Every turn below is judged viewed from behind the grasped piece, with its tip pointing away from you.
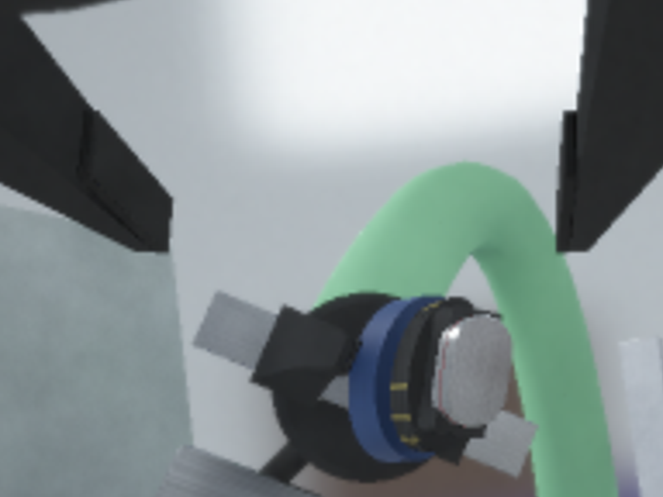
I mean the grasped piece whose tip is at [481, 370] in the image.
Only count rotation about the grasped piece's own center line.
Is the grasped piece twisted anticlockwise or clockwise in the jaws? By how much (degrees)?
14° clockwise
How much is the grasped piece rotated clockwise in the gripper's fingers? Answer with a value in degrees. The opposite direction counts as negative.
14
